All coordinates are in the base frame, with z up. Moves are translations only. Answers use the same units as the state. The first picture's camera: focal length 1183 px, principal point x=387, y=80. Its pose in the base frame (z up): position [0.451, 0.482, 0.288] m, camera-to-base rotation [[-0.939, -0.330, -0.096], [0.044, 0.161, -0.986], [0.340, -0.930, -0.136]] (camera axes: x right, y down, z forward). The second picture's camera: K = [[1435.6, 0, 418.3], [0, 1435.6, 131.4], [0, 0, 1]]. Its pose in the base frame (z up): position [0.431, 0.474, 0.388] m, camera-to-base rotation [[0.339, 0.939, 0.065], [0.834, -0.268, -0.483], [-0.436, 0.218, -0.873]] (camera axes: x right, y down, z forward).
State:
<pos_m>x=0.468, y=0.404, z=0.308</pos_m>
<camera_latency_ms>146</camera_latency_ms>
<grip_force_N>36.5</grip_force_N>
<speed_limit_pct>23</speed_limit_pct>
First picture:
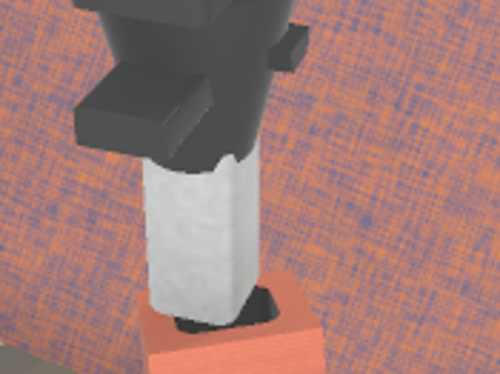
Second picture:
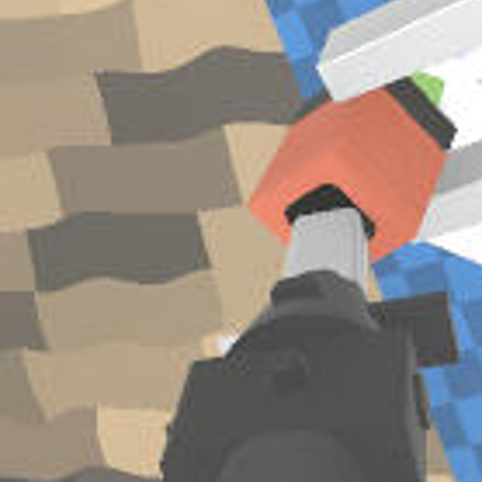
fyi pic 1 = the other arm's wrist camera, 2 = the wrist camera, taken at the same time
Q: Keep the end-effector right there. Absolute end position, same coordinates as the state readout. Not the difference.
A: x=0.468, y=0.404, z=0.308

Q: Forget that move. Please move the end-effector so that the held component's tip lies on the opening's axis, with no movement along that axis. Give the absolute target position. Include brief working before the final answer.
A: Now at x=0.468, y=0.404, z=0.308
Move by x=-0.001, y=0.000, z=0.001
x: 0.468 - 0.001 = 0.467
y: 0.404 + 0.000 = 0.404
z: 0.308 + 0.001 = 0.309
Answer: x=0.467, y=0.404, z=0.309
